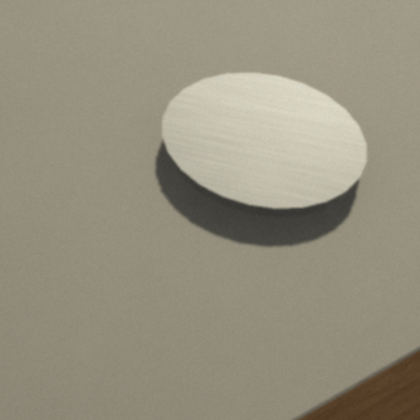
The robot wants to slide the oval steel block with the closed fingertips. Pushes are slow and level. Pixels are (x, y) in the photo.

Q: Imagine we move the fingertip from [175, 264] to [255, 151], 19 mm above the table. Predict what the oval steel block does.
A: It slides along with almost no turn.
